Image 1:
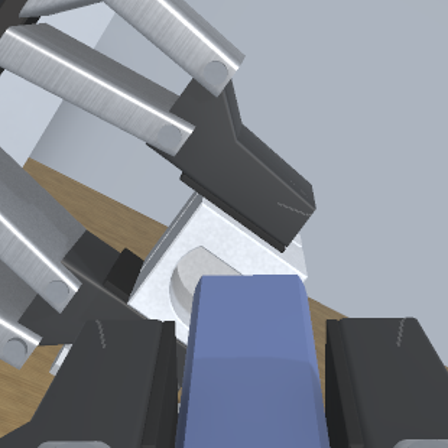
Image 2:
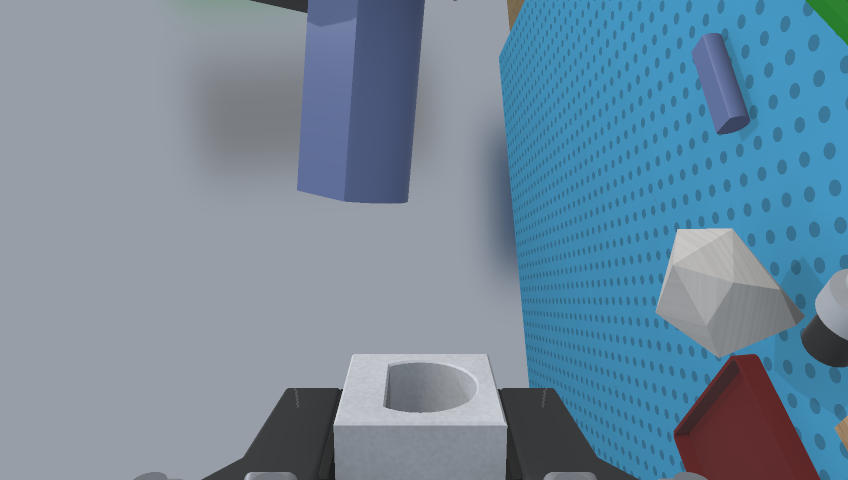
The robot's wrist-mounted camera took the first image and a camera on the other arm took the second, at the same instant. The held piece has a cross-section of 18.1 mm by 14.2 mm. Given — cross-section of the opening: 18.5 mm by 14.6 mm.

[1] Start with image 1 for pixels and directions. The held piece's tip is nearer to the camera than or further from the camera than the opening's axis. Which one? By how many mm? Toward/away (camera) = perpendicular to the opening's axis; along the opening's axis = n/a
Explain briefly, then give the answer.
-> Image 1: tip at (250, 305), opening at (216, 291)
Image 2: tip at (349, 196), opening at (420, 383)
Let g be the gap along the axis, d the offset away from image 1's camera, and s the offset to the right in image 1
s ≈ 5.9 mm
In image 1 it looks 1.5 mm out along the axis: 0.34 g + 0.94 d - 0.05 s = 1.5
In image 2 it looks 27.9 mm out along the axis: 0.9 g + 0.23 d + 0.37 s = 27.9
Solving: g = 30.9 mm, d = -9.3 mm
Answer: nearer, 9.3 mm
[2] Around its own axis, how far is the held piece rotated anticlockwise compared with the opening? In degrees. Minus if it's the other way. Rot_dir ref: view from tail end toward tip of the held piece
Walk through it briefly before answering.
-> Across its tip, its midline runs from (192, 305) to (307, 304)
Matched to the opening, that would run from (203, 274) to (296, 336)
So it's rolled about 37° anticlockwise
Answer: 37
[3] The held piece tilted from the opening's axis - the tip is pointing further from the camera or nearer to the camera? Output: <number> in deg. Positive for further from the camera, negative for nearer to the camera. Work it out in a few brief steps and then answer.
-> Tip at (250, 305)
30 mm back along its center line: (251, 418)
If it were straight, that would be at (248, 392)
The difference has a component of 26.3 px further from the camera
At about 7.66 px/mm, that's 26.3 / 7.66 = 3.4 mm
Its tail end leans asin(3.4 / 30) = 7° that way, so its tip points nearer to the camera
Answer: -7
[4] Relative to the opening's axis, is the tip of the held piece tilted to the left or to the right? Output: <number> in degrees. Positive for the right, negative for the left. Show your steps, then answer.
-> Tip at (250, 305)
30 mm back along its center line: (251, 418)
If it were straight, that would be at (248, 392)
The difference has a component of 4.9 px to the right
At about 8.08 px/mm, that's 4.9 / 8.08 = 0.6 mm
Its tail end leans asin(0.6 / 30) = 1° that way, so its tip points to the left
Answer: -1
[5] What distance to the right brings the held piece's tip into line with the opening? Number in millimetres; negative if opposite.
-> -5.9
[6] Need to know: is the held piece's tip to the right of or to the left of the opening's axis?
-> right
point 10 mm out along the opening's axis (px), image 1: (214, 310)
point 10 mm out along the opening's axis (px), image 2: (420, 325)
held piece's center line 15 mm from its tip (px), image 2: (356, 96)
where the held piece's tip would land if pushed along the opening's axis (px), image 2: (353, 383)
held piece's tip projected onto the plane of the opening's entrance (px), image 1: (251, 247)
